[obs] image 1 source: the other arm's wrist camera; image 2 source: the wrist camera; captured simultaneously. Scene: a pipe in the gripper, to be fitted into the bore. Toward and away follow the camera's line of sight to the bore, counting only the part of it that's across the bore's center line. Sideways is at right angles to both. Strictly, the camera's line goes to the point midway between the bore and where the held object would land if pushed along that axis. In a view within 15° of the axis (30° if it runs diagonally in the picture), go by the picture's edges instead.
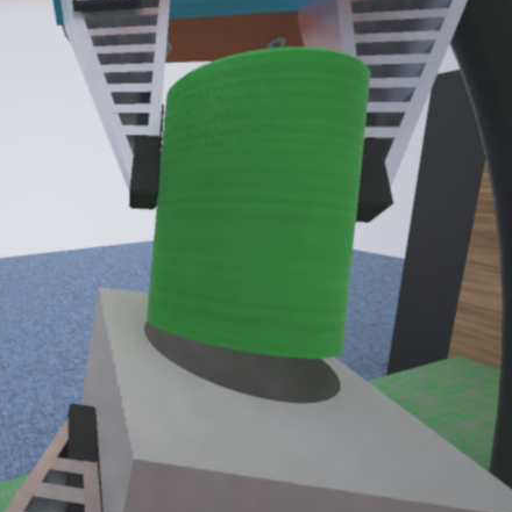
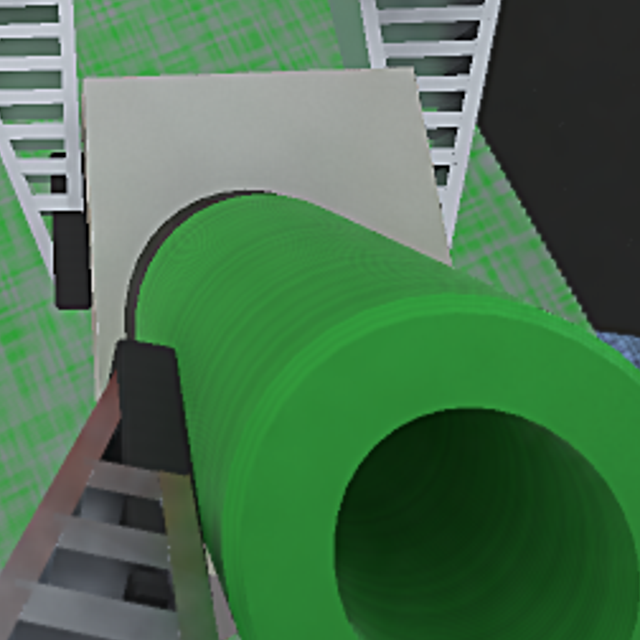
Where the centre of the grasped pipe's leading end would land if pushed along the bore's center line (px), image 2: (264, 330)
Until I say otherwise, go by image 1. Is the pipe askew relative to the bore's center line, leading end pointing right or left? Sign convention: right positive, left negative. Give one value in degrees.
7
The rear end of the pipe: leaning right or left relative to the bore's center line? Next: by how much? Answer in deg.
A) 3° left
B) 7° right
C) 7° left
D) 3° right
C
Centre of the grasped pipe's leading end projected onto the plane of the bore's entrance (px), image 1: (229, 346)
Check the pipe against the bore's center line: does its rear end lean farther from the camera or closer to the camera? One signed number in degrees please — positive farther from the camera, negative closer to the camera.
10
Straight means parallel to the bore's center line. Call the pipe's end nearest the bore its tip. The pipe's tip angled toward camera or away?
toward
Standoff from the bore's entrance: 3.7 mm
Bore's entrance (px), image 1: (232, 346)
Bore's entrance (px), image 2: (260, 329)
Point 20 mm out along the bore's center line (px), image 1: (255, 252)
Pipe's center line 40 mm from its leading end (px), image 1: (252, 132)
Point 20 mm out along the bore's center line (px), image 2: (301, 346)
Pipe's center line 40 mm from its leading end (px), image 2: (423, 497)
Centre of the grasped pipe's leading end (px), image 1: (233, 329)
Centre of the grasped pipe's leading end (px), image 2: (271, 332)
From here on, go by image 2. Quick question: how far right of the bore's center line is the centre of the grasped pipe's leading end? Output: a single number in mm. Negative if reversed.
0.5
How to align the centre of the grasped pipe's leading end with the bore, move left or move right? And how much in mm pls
Left, 0.5 mm
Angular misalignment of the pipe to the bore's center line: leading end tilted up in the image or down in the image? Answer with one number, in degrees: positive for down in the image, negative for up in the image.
-12
